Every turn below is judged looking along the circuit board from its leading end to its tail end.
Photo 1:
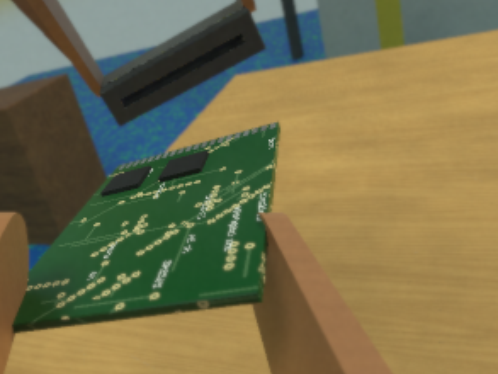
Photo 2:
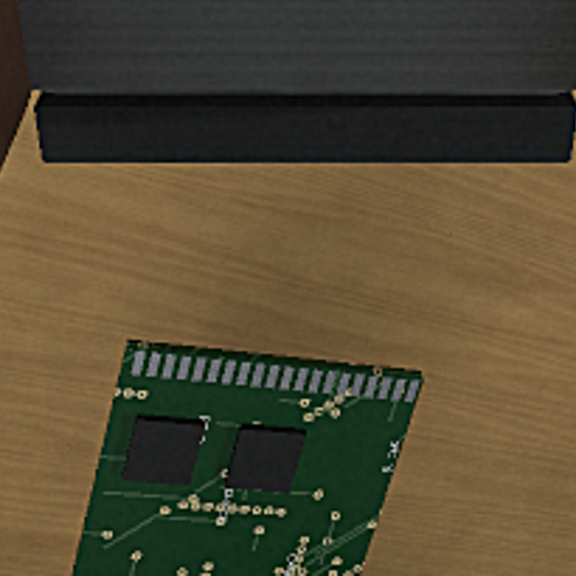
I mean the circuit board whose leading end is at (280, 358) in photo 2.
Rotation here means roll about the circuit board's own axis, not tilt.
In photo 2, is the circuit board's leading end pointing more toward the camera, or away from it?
Toward

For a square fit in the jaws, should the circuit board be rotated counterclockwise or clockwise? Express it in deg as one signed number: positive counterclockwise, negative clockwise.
22

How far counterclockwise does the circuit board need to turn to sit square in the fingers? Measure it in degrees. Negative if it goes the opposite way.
22
